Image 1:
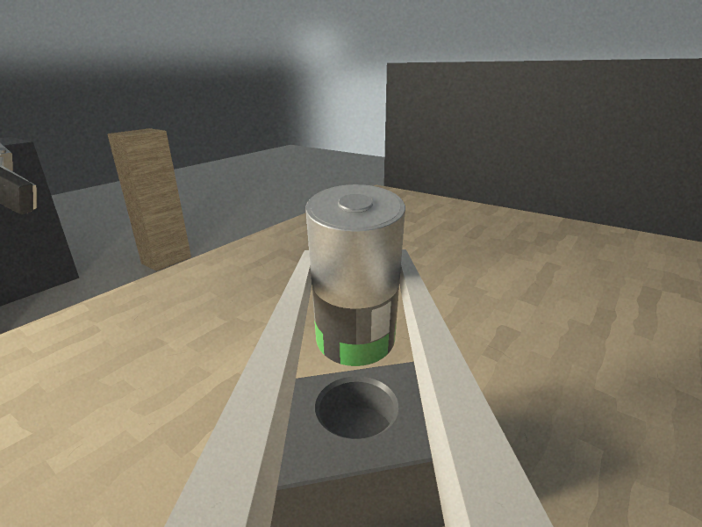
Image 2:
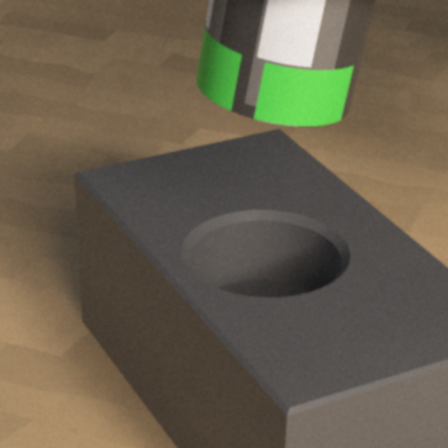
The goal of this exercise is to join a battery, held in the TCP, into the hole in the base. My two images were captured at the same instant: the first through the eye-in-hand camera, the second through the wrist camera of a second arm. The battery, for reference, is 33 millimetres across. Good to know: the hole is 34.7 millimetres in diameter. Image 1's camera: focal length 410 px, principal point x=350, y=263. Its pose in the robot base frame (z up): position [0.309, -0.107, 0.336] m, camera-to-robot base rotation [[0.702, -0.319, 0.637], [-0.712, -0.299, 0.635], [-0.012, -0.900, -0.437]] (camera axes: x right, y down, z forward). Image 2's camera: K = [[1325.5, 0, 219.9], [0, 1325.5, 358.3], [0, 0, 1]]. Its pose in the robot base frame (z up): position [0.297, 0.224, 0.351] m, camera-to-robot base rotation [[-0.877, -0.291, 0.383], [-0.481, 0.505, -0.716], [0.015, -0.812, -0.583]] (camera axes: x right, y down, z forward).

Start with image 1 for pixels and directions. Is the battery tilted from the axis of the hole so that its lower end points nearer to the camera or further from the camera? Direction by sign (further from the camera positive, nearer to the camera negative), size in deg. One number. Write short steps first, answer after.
If it were straight, the battery would be seen about 54° from end-on
It's seen about 45° from end-on
Its rear end leans 54 - 45 = 9° nearer to the camera, so its lower end points further from the camera
So: 9
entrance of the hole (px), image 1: x=356, y=404
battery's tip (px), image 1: x=355, y=336
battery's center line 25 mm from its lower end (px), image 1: x=355, y=289
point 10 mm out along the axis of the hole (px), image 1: x=356, y=388
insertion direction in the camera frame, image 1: [0.01, 0.90, 0.44]
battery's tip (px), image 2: x=272, y=94
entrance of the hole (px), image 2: x=265, y=251
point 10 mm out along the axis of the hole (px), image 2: x=267, y=212
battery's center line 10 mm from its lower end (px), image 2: x=282, y=49
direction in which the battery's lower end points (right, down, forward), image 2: [-0.17, 0.83, 0.53]
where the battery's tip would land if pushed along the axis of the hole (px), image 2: x=266, y=251
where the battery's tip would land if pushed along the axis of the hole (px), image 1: x=356, y=405

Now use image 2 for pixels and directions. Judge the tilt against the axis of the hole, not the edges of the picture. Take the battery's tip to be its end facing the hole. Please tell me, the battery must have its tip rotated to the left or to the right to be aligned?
To the right.
